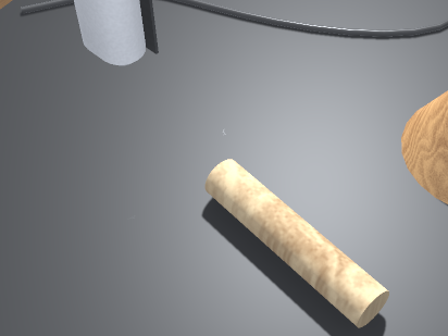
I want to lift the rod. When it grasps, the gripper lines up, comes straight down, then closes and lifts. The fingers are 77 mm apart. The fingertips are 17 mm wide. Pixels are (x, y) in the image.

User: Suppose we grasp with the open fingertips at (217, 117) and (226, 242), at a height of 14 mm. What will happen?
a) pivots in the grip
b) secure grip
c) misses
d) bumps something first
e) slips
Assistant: e
